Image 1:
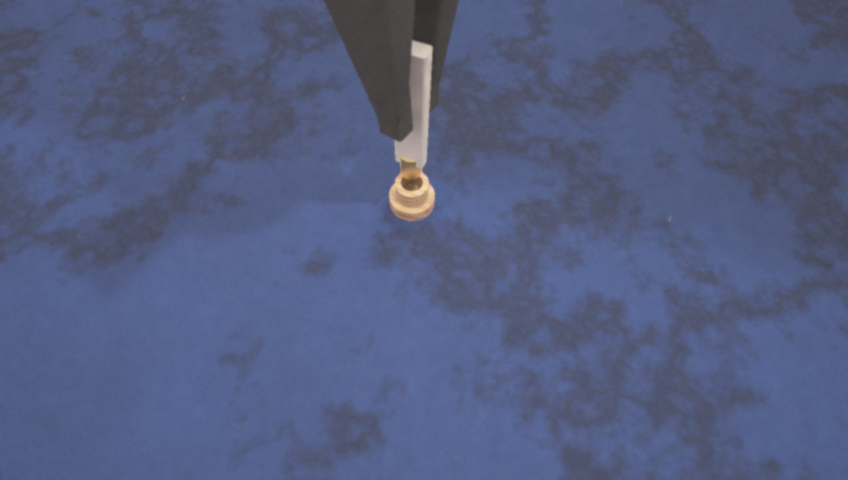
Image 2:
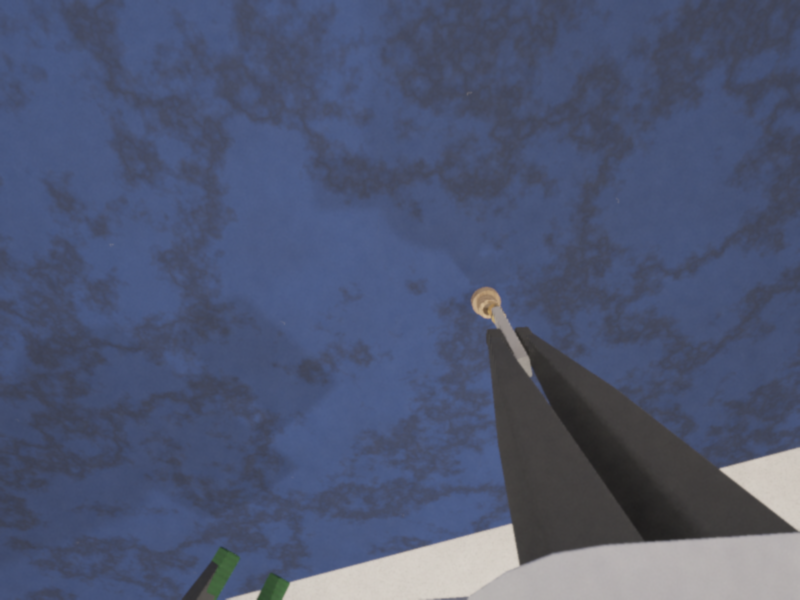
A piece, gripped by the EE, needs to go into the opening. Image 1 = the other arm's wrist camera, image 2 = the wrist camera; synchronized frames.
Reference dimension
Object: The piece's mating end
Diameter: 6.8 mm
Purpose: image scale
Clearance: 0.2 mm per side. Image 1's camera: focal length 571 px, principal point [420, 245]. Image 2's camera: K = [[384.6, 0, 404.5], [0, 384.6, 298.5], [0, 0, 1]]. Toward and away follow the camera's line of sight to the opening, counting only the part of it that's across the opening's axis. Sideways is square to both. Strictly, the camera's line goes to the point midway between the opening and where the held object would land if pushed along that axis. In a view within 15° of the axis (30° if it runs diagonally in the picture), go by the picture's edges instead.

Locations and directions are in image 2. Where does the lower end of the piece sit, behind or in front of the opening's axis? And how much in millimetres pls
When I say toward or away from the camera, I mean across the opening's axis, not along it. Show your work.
Image 2: leading end at [494, 309], opening at [489, 309]
Image 1: leading end at [411, 171], opening at [411, 182]
Let g be the gap along the axis, d the offset away from image 2's camera, and s the offset to the right in image 2
s ≈ 2.2 mm
In image 2 it looks 0.8 mm out along the axis: 0.53 g + 0.85 d - 0.01 s = 0.8
In image 1 it looks 3.4 mm out along the axis: 0.61 g - 0.15 d + 0.78 s = 3.4
Solving: g = 2.6 mm, d = -0.7 mm
Answer: In front, 0.7 mm
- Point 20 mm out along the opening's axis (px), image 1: [411, 139]
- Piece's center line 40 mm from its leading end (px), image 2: [518, 356]
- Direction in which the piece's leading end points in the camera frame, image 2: [-0.04, -0.46, 0.89]
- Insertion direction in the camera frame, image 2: [-0.04, -0.46, 0.89]
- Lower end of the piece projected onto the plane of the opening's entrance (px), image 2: [493, 306]
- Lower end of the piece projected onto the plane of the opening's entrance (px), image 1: [411, 176]
